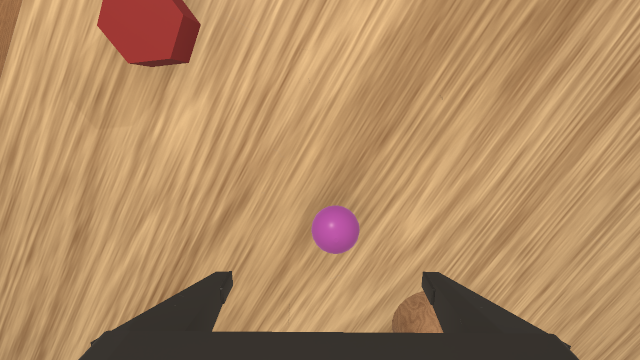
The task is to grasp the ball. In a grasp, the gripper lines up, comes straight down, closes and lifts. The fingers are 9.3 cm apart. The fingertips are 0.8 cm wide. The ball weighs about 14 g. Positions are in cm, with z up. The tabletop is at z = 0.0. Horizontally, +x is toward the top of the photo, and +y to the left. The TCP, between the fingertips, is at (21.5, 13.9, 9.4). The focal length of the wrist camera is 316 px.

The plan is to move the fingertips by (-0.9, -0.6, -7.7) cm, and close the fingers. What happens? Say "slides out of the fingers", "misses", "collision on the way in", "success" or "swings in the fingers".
success

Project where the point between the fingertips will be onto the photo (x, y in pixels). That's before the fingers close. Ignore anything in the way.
(334, 230)

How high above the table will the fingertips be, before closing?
1.7 cm

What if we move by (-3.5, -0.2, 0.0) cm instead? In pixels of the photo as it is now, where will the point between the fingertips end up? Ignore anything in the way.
(330, 338)

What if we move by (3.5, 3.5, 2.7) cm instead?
(235, 236)
